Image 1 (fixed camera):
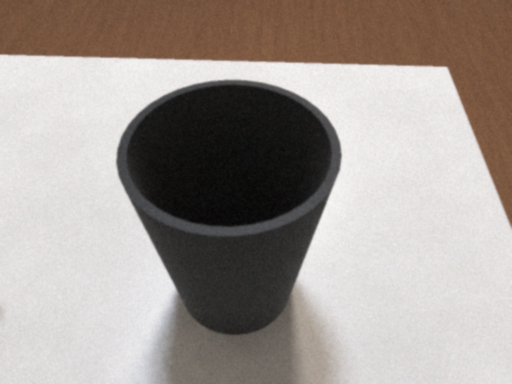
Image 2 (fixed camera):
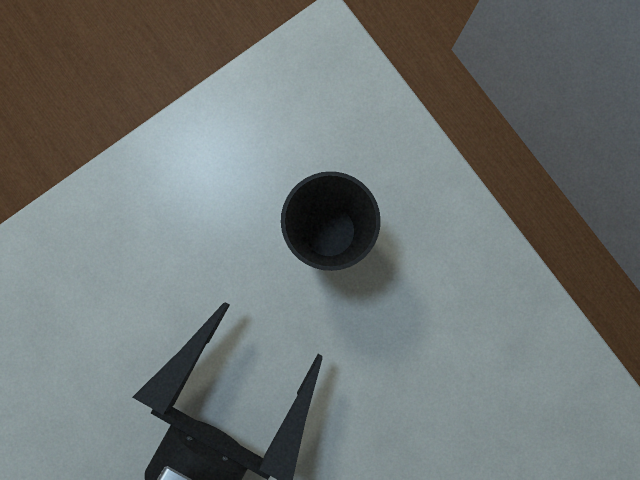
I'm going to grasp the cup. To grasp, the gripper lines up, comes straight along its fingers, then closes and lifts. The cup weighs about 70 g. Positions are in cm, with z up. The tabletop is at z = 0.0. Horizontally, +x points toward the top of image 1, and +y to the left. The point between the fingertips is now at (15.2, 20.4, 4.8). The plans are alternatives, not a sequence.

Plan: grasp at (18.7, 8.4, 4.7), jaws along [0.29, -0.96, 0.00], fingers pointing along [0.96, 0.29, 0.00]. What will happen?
A finger hits the cup on the way in.

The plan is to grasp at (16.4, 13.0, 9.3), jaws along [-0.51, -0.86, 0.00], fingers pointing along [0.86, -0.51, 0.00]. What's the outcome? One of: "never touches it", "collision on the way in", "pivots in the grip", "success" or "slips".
slips

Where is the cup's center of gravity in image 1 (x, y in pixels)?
(233, 229)

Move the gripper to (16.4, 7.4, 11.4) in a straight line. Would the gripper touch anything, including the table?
Yes

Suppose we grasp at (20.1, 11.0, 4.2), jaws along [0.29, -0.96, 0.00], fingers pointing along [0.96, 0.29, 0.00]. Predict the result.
It's held firmly, and lifts cleanly.

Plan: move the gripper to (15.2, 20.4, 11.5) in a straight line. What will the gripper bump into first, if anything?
Nothing

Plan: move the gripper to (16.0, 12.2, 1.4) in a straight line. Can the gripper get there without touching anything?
No
